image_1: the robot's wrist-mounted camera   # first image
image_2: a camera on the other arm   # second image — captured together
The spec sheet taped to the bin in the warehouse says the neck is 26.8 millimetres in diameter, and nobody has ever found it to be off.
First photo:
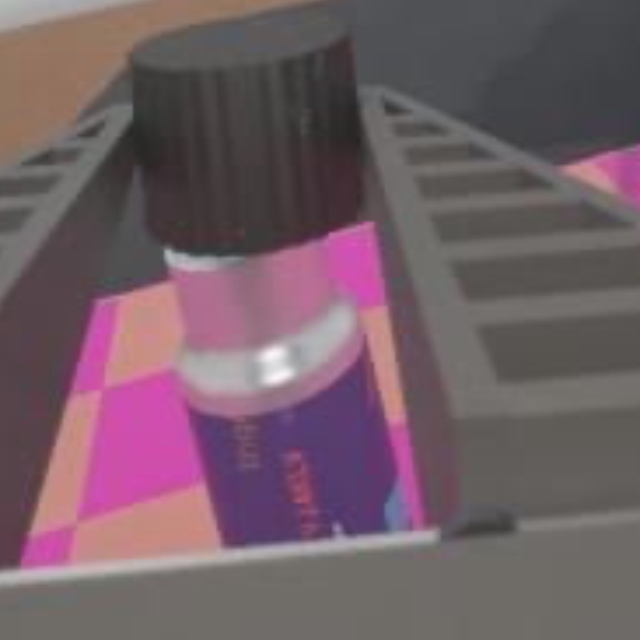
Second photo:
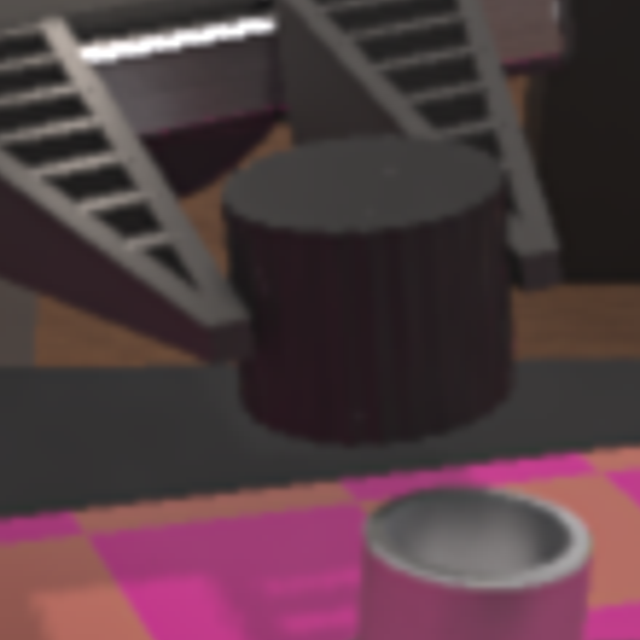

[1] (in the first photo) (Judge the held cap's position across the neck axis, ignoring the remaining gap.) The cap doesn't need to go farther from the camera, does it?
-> Yes, it does.
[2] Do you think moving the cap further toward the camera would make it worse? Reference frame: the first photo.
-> Yes
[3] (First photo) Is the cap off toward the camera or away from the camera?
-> toward the camera
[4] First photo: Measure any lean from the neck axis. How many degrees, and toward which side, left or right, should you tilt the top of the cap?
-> 8.1 degrees, left
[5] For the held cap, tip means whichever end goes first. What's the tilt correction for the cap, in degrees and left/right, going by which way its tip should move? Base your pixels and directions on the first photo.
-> 8.1° right
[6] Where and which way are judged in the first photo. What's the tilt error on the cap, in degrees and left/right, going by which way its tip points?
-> 8.1° left
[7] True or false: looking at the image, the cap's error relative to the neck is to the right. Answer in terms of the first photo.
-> True
